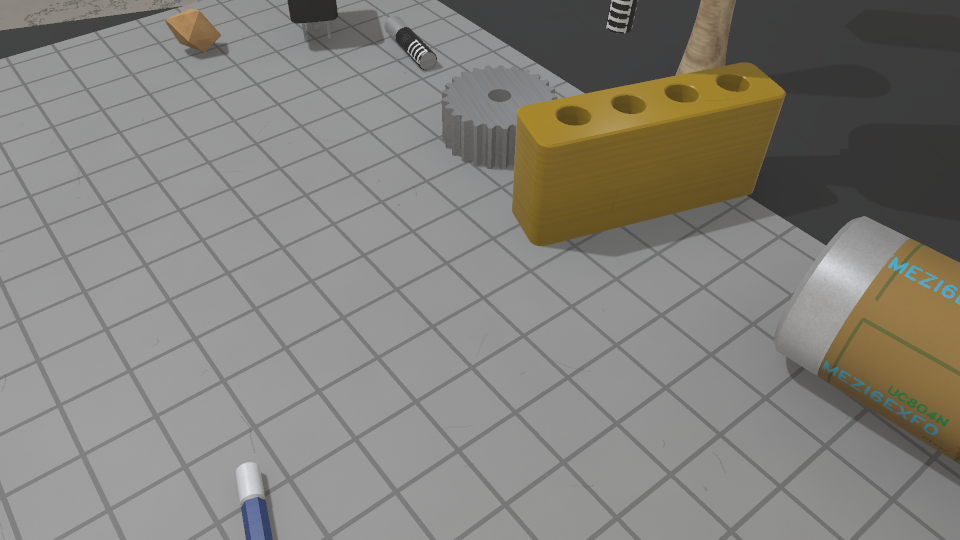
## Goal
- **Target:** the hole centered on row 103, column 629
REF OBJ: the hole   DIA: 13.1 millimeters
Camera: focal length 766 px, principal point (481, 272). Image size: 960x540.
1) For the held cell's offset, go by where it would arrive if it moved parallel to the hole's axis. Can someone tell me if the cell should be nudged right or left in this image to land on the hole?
It should be nudged right.

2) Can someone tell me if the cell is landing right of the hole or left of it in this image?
It's landing left of it.

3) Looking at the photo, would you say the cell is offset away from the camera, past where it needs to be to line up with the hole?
Yes

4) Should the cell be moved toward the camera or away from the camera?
toward the camera

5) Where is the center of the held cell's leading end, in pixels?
(618, 27)

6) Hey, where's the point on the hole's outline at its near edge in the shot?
(627, 112)

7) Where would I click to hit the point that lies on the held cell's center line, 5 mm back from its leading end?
(620, 15)

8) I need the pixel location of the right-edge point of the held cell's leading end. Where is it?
(631, 29)

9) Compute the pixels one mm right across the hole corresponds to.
2.7

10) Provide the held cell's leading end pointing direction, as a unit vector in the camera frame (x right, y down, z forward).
[-0.06, 0.69, 0.72]

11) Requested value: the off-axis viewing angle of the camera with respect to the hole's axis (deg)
58 degrees

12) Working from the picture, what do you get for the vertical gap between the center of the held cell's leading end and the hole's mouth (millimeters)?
15.4 mm

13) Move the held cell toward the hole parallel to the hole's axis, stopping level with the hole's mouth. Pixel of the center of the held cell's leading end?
(613, 63)
